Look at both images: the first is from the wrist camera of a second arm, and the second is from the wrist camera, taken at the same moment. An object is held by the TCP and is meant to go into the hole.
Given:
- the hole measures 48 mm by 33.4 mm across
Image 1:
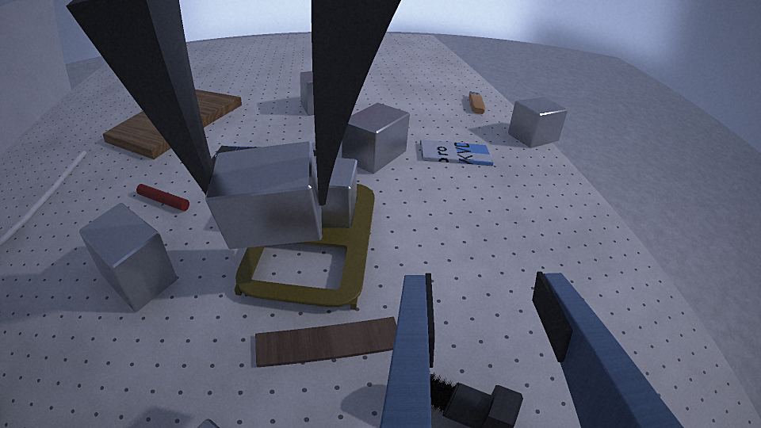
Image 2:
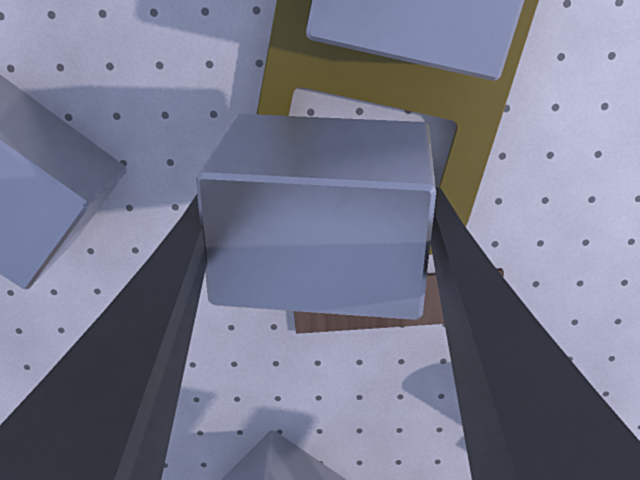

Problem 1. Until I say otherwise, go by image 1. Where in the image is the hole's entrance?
(300, 262)
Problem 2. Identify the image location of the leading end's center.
(275, 220)
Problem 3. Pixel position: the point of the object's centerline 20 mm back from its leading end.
(266, 192)
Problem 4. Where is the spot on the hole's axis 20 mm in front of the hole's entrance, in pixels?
(297, 234)
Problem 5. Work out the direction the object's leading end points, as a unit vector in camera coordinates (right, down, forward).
[0.02, 0.67, 0.74]
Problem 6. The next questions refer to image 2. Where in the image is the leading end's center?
(329, 177)
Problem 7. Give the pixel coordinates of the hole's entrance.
(364, 160)
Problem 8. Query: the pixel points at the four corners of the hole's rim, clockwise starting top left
(294, 85), (459, 122), (428, 228), (272, 197)
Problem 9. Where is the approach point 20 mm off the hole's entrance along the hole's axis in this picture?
(368, 180)
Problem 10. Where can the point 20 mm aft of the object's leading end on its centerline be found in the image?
(321, 215)
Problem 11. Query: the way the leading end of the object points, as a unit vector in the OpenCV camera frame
[0.10, -0.50, 0.86]
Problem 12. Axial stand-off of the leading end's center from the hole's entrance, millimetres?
27.3 mm
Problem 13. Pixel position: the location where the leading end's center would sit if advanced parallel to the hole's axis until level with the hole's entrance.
(329, 151)
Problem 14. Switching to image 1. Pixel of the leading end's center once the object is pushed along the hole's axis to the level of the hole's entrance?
(281, 259)
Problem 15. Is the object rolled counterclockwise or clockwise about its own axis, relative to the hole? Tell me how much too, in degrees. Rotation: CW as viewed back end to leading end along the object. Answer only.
11° counterclockwise
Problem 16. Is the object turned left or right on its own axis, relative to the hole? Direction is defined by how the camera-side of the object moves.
Right
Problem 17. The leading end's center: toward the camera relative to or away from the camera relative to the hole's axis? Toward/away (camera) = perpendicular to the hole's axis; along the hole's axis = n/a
Away
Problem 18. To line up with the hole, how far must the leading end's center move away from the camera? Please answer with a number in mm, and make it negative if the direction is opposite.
-4.0
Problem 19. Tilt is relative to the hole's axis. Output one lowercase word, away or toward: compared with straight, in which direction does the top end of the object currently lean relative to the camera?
toward
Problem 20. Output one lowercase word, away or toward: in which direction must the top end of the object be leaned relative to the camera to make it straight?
away
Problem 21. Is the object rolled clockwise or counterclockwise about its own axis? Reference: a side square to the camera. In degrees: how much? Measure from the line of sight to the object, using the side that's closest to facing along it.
17° clockwise
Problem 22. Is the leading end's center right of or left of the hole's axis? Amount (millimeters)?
9.8 mm left
